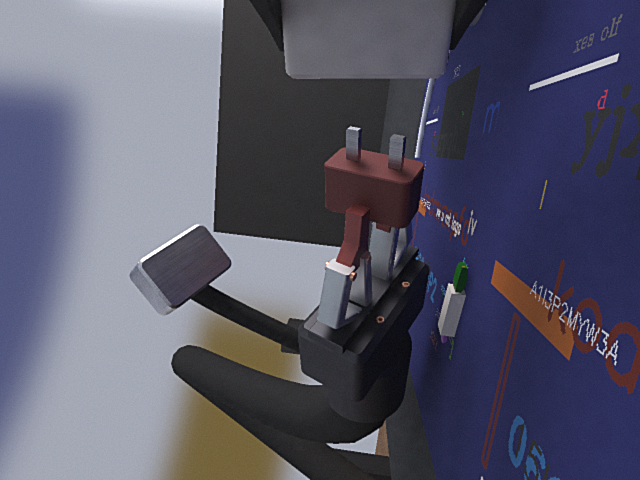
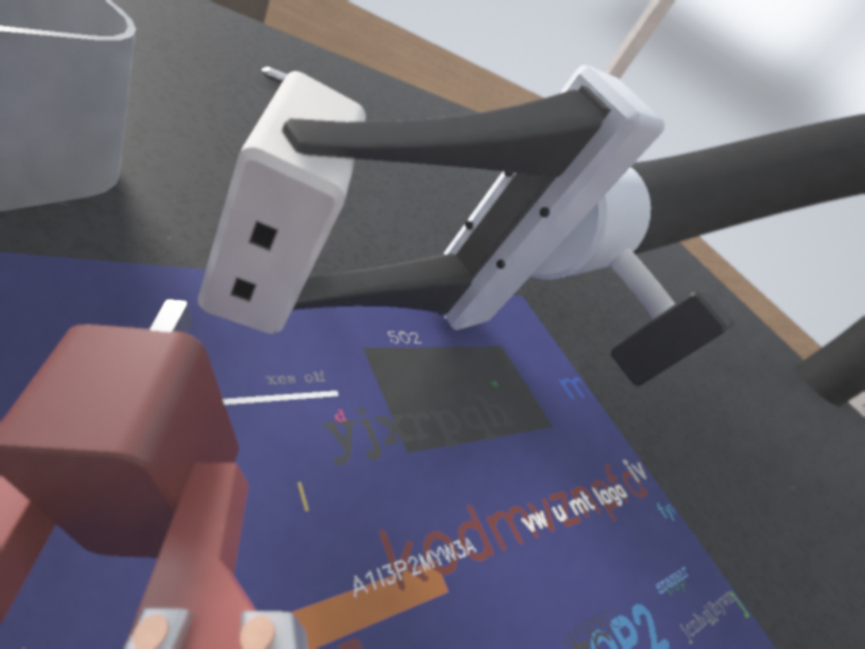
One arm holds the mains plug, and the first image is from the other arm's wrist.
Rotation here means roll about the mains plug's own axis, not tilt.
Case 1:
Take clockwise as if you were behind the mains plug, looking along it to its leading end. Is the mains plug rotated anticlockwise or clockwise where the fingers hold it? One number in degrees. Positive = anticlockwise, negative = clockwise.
-6
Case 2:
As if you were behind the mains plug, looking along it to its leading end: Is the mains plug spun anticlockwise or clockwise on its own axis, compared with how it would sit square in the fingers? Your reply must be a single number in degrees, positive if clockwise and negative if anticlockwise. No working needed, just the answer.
+6
